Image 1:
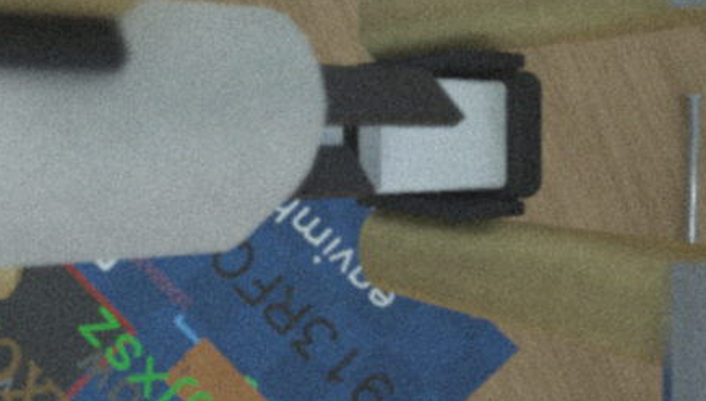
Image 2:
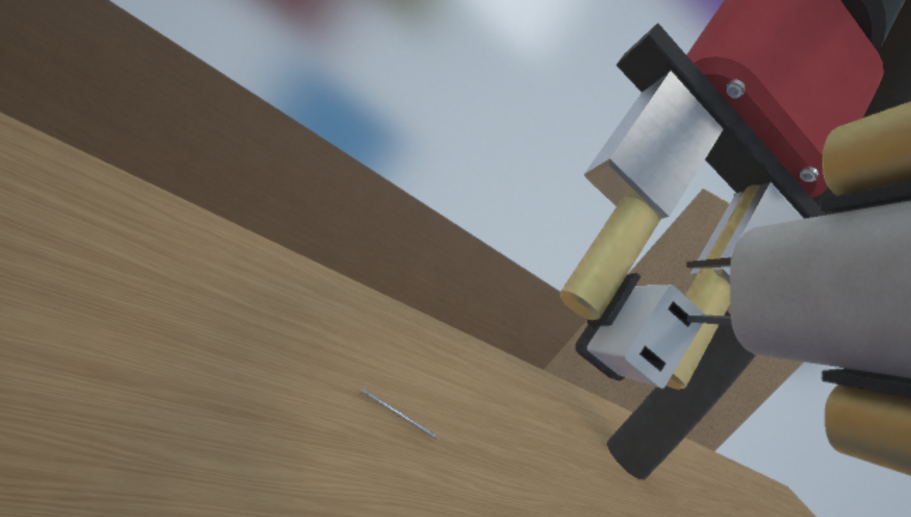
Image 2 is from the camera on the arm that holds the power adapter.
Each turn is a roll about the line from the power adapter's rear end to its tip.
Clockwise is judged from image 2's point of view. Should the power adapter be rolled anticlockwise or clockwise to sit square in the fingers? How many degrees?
0°
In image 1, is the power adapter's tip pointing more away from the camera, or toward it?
Away
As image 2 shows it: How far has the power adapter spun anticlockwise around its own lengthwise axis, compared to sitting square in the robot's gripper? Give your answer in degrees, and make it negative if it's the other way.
0
